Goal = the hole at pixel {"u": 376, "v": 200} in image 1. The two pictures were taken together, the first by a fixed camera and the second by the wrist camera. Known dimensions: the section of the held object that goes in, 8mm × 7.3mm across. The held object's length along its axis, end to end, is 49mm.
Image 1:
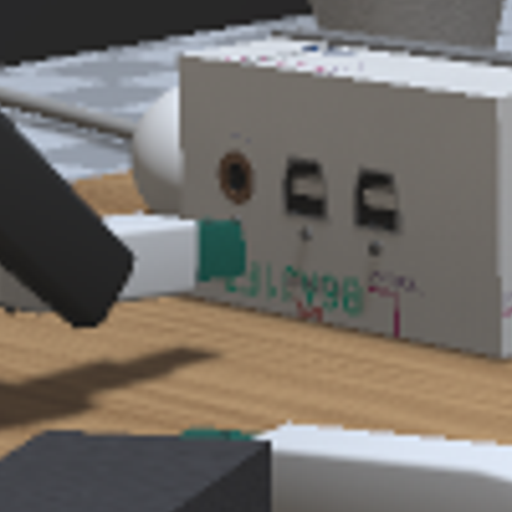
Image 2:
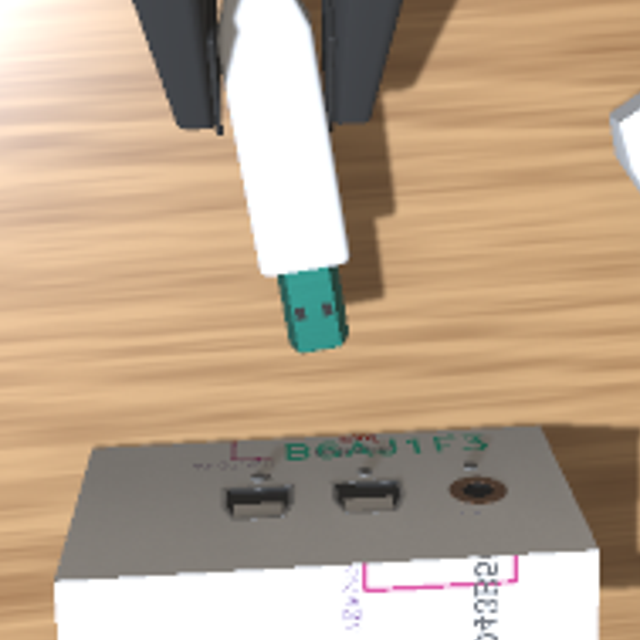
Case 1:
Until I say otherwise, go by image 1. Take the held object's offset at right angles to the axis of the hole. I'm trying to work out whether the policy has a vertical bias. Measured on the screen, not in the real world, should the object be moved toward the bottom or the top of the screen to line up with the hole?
Top
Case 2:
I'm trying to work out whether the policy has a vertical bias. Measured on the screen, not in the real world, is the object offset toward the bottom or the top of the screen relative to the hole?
Bottom
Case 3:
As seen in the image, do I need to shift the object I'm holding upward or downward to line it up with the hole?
upward
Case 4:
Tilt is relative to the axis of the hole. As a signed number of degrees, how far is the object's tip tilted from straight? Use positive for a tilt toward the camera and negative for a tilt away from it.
-9°
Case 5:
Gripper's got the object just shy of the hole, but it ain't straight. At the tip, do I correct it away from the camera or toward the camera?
Toward
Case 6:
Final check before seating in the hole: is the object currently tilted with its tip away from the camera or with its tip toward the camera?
It is tilted with its tip 9° away from the camera.
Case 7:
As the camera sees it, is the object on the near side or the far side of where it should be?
the far side
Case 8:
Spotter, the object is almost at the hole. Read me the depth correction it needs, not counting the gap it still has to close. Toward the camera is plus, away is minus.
+9.7 mm
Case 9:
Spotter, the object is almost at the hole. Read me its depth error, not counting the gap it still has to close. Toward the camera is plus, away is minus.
-9.7 mm
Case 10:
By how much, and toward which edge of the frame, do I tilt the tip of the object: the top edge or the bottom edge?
3° toward the top edge
